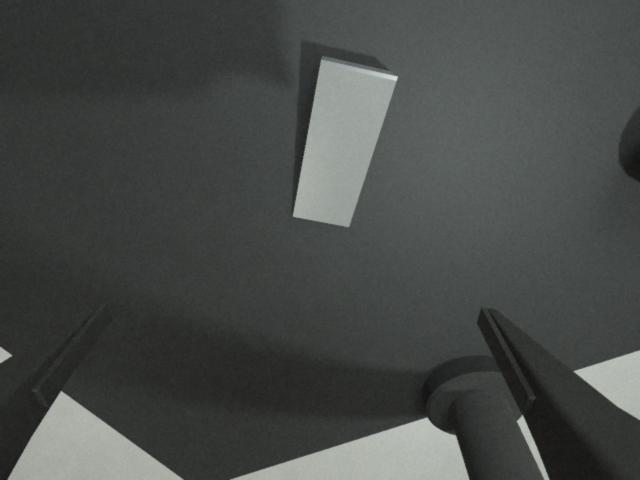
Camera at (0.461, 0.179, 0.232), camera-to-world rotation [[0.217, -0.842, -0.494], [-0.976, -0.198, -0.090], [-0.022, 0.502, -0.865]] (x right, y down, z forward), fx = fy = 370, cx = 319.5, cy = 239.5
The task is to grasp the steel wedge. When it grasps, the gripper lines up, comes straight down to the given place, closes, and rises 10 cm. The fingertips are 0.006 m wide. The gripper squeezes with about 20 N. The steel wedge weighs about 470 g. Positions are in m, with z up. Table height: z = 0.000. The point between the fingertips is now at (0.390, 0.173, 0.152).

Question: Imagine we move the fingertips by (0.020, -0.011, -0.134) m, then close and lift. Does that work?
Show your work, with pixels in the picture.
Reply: Open fingertips: (247, 132) and (429, 132)
Their height above the table: 0.018 m
Way in: clear.
The fingers overlap it by 0.002 m from their tips.
They meet a corner or a slope.
That's too steep for friction to hold.
Answer: No.

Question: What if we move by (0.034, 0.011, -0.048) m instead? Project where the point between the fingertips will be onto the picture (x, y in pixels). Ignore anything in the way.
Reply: (290, 140)

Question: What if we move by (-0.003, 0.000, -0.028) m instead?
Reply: (297, 267)

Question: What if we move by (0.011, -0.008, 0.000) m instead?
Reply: (329, 287)

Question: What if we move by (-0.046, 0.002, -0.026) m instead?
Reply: (273, 354)
